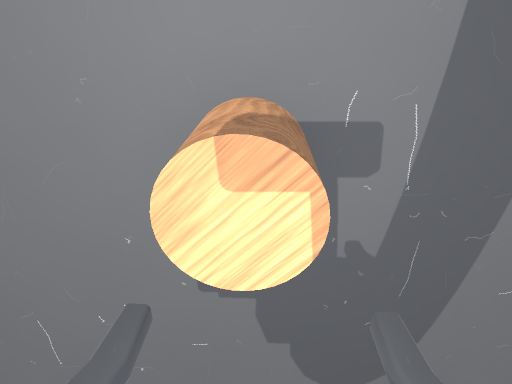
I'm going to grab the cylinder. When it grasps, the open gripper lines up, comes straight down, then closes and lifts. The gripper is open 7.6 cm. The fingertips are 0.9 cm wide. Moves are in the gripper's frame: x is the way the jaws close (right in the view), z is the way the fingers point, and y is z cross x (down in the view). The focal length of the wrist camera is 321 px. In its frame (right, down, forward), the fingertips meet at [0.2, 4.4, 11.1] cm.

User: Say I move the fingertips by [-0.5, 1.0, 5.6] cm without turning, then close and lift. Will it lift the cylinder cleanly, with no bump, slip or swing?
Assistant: No.

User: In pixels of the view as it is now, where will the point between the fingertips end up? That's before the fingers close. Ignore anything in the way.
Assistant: [252, 246]

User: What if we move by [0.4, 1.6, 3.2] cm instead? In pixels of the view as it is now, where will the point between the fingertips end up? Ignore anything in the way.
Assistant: [269, 289]

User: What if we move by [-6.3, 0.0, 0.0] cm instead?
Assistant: [80, 311]

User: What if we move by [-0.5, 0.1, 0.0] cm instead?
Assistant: [246, 319]

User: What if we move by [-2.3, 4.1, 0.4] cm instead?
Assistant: [203, 379]
